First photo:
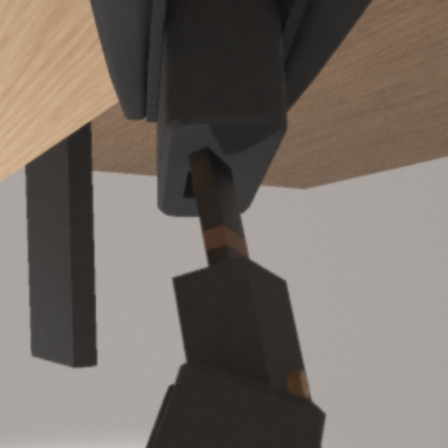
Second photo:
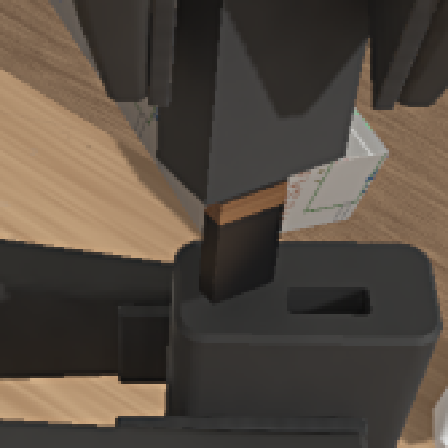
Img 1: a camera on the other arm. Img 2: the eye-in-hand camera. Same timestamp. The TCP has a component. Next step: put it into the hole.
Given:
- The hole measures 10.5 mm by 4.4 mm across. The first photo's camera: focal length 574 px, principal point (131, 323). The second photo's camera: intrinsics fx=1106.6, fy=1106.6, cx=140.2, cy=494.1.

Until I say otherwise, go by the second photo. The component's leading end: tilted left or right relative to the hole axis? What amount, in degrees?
right, 1.3°
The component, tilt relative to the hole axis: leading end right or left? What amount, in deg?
right, 1.3°
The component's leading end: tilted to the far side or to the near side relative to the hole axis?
near side
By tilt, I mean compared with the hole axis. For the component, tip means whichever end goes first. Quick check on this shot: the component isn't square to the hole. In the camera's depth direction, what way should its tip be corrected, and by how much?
Away from the camera, 8.4°
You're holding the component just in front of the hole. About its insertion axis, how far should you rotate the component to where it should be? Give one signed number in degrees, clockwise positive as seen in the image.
+31.0°
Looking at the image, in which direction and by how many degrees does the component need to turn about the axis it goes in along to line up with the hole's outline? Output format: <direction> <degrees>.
clockwise 31.0
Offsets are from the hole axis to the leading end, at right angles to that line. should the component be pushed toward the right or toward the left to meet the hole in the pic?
toward the right
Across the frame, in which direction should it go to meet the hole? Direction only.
right
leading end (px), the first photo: (210, 161)
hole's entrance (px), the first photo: (198, 185)
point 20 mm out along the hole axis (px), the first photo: (201, 301)
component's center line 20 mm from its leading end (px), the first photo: (235, 291)
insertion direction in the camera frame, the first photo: [0.00, -0.98, 0.22]
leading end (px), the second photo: (235, 286)
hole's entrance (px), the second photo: (328, 300)
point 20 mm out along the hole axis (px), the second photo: (358, 178)
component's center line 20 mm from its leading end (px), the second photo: (252, 143)
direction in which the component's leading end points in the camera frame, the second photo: [-0.03, 0.64, 0.77]
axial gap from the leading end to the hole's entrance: 1.9 mm
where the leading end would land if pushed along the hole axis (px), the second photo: (234, 297)
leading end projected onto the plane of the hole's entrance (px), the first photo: (209, 149)
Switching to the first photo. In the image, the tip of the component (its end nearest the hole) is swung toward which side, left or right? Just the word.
left
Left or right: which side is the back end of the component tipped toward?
Right
